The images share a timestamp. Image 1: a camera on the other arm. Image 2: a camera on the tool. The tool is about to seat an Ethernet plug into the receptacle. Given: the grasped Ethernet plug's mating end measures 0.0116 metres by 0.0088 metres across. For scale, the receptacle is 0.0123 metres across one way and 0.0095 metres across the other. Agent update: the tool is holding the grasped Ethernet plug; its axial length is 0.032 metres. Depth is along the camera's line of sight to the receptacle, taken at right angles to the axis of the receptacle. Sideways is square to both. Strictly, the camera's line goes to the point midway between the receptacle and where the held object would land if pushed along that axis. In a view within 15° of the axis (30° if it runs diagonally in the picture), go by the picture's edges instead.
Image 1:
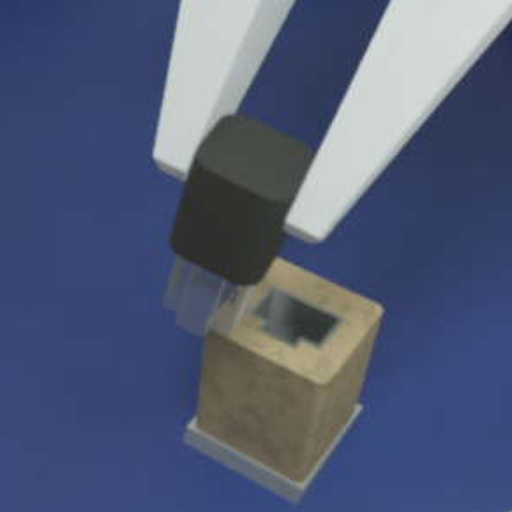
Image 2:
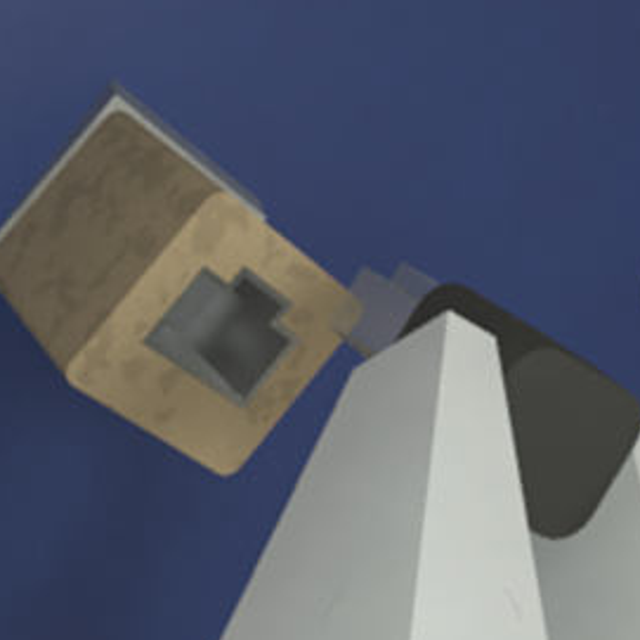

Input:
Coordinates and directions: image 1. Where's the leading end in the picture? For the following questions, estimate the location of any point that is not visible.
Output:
[203, 309]
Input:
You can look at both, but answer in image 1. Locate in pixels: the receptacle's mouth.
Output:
[295, 316]
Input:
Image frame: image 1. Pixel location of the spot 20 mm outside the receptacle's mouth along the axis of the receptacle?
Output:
[314, 220]
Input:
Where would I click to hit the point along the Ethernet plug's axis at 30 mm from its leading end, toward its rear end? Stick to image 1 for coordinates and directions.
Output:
[252, 168]
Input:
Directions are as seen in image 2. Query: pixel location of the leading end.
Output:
[390, 320]
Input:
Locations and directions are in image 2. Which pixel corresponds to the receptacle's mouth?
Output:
[224, 339]
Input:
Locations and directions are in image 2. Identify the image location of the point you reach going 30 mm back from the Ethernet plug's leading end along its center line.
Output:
[539, 435]
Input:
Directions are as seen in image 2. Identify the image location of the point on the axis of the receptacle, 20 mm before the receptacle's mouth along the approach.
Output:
[324, 439]
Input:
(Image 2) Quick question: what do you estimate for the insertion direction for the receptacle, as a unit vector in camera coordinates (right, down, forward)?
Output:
[-0.57, -0.35, 0.74]
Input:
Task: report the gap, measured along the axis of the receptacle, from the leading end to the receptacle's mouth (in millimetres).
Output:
4 mm
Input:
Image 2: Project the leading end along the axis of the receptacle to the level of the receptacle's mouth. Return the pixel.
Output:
[371, 304]
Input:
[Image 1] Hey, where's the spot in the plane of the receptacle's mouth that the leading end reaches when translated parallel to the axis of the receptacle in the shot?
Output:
[201, 326]
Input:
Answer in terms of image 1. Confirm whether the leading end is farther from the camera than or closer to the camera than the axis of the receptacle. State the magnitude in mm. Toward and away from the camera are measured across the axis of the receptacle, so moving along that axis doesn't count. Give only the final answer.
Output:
closer, 5 mm
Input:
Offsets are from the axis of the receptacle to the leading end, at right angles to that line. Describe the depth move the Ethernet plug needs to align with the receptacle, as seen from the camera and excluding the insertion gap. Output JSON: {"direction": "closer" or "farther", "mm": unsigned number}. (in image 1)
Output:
{"direction": "farther", "mm": 5}
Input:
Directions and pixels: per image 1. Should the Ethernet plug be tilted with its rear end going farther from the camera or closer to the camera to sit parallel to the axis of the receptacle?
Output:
farther
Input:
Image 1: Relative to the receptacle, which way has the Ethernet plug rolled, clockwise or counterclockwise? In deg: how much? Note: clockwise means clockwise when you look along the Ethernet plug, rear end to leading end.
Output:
counterclockwise, 8°
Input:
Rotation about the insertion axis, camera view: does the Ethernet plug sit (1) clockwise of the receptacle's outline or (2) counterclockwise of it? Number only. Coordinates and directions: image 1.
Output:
2
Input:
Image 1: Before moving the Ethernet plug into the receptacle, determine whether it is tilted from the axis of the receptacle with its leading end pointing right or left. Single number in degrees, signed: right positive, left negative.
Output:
-9
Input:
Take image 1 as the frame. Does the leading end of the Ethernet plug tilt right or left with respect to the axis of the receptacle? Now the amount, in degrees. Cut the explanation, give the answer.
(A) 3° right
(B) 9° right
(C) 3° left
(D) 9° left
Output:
D
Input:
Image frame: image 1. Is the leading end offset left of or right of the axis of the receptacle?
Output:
left
